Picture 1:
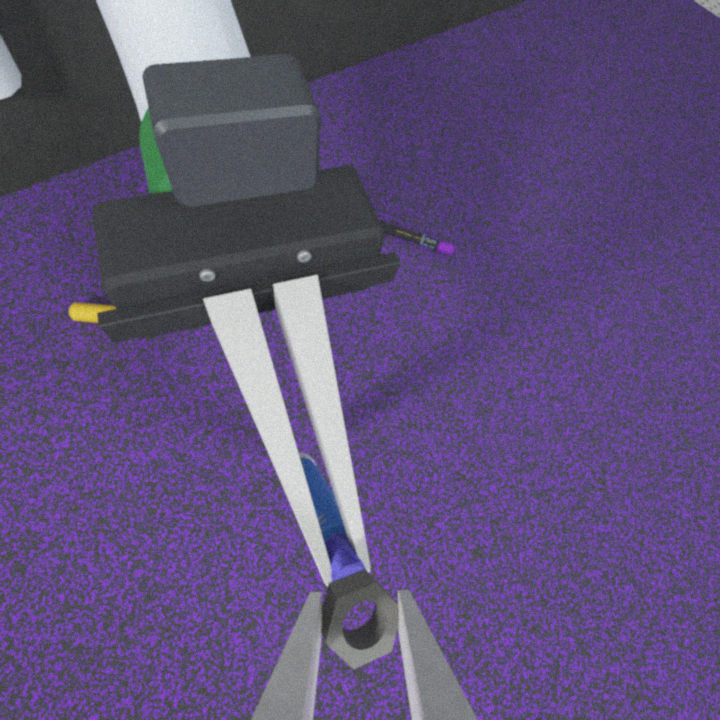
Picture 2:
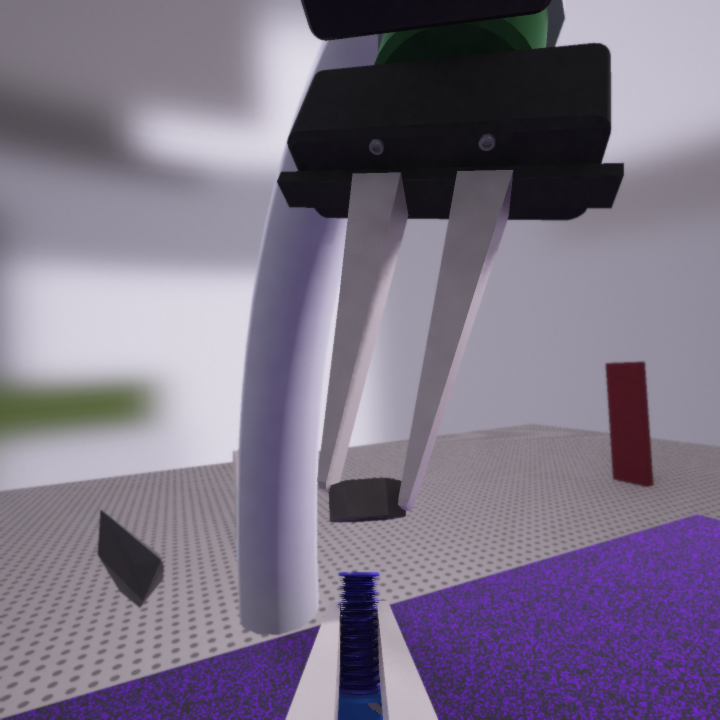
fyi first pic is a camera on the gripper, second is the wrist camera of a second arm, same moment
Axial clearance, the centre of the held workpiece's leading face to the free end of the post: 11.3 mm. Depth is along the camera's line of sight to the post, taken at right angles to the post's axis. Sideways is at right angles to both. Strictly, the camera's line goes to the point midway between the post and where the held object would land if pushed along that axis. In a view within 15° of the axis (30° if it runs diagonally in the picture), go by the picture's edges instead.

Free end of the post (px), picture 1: (352, 582)
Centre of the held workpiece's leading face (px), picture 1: (354, 607)
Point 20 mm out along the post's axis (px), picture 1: (372, 627)
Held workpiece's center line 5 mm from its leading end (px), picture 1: (360, 617)
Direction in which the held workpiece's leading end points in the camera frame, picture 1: [-0.29, 0.06, 0.95]
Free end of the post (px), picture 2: (358, 572)
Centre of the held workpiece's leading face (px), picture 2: (368, 519)
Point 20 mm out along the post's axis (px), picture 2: (359, 483)
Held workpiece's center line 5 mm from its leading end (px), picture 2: (366, 498)
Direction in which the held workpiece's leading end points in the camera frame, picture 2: [0.07, 0.91, -0.40]
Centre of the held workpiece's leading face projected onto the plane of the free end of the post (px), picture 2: (368, 572)
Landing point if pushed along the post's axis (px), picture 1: (344, 583)
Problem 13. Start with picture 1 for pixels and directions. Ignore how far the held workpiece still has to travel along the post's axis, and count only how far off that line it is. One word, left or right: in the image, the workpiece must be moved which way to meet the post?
right
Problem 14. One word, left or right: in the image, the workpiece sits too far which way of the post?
left
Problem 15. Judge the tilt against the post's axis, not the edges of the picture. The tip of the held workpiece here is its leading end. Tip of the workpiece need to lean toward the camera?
Yes
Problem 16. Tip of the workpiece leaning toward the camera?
No
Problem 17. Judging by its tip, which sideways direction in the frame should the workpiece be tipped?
Right
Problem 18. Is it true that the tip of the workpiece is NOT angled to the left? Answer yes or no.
no
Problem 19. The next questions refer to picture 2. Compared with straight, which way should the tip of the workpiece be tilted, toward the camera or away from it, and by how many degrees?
Toward the camera, 3°
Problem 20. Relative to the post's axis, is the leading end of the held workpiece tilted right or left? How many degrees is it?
4° right
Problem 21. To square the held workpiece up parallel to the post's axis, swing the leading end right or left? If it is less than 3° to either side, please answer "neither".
Left
